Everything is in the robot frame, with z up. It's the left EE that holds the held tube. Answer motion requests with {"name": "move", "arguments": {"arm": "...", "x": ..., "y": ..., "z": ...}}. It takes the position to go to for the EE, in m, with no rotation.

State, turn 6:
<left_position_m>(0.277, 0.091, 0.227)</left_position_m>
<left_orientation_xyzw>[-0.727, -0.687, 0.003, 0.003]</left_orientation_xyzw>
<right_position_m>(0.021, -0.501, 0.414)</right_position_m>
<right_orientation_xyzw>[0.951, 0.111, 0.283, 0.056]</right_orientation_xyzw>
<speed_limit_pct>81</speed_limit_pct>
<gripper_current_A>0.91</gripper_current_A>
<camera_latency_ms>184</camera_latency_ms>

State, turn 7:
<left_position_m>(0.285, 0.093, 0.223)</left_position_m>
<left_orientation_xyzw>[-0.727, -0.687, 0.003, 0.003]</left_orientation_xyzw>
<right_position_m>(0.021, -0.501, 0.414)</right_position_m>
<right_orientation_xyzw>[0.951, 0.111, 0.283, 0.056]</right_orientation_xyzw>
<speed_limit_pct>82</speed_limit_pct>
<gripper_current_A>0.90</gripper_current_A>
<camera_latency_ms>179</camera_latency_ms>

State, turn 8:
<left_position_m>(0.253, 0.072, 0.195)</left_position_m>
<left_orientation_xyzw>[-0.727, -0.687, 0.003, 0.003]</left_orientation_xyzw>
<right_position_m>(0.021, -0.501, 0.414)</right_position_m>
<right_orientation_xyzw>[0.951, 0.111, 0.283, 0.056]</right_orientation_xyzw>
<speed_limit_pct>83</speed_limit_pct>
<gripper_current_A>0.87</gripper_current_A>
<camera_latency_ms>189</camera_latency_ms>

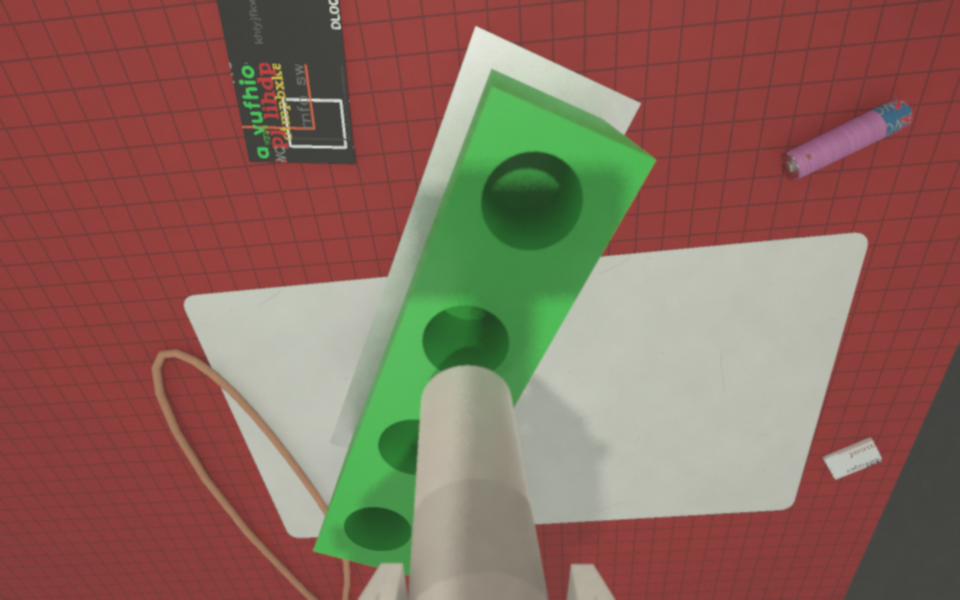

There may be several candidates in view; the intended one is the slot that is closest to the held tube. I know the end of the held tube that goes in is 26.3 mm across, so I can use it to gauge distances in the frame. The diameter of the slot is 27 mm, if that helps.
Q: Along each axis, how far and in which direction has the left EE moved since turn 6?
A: (-0.024, -0.019, -0.032)

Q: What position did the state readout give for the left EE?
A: (0.253, 0.072, 0.195)

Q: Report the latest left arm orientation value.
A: [-0.727, -0.687, 0.003, 0.003]

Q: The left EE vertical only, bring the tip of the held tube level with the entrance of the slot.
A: {"name": "move", "arguments": {"arm": "left", "x": 0.253, "y": 0.072, "z": 0.181}}

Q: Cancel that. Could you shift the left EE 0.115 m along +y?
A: {"name": "move", "arguments": {"arm": "left", "x": 0.253, "y": 0.187, "z": 0.195}}
